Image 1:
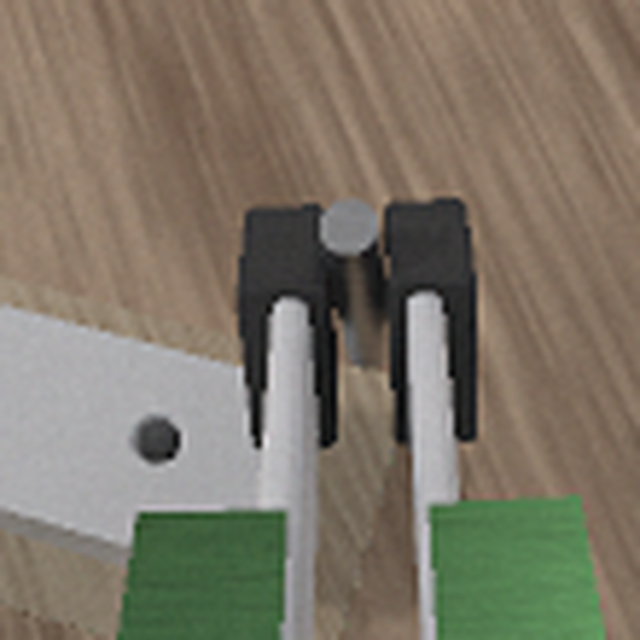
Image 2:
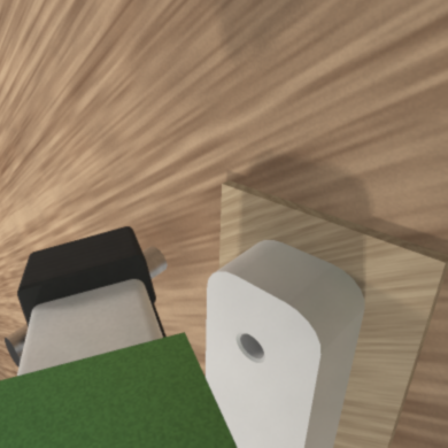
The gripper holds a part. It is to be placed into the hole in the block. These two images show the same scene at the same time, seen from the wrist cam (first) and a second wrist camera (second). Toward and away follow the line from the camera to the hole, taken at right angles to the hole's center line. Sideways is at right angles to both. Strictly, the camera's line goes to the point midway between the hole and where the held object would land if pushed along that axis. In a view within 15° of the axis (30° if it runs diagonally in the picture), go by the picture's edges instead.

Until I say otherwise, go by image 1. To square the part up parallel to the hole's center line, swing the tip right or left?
left

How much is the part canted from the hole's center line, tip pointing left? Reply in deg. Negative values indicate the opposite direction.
-2

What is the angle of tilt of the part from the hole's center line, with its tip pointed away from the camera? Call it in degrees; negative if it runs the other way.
+1

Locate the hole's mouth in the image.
(157, 439)

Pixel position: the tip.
(369, 346)

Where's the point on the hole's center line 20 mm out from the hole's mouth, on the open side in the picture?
(132, 397)

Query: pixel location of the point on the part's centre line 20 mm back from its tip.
(360, 294)

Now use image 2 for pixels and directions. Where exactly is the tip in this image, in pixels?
(156, 258)

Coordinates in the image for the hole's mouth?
(250, 347)

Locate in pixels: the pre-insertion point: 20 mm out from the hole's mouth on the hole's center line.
(200, 391)

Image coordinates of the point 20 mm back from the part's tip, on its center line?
(95, 299)

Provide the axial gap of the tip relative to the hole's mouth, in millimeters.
17.0

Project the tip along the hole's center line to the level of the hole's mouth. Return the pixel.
(201, 232)

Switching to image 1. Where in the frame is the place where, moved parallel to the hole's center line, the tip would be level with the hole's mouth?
(373, 386)
